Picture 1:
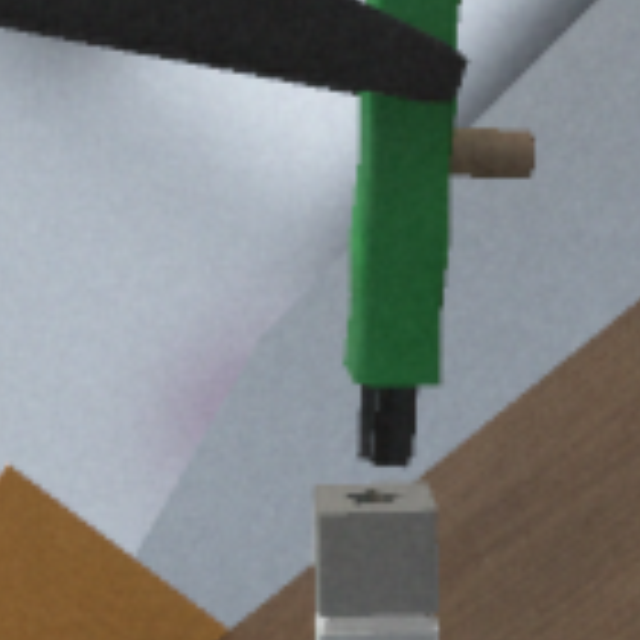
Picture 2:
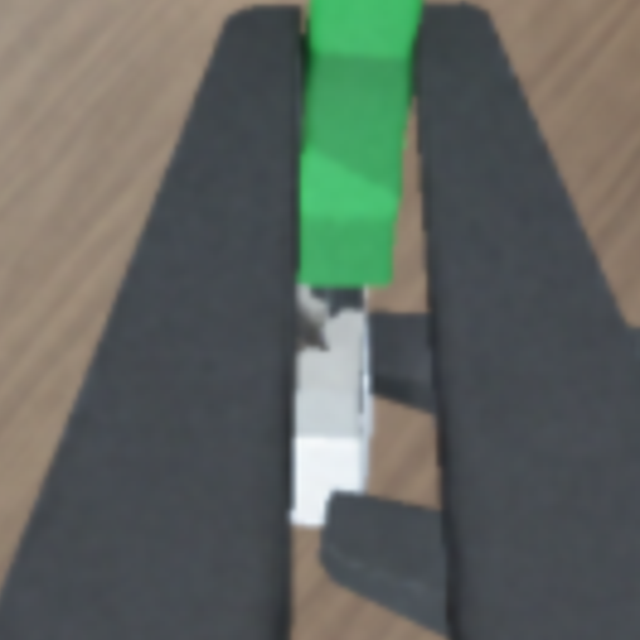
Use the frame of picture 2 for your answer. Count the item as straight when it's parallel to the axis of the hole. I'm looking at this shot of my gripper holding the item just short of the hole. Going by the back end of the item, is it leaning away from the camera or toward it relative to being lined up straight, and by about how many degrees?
Away from the camera, 3°
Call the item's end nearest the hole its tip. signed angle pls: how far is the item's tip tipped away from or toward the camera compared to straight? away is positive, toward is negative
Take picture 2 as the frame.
-3°
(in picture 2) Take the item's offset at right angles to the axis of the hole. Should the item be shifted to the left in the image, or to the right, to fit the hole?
It should be shifted to the left.
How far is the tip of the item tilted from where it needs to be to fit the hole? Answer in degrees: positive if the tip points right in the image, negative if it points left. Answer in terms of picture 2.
-5°
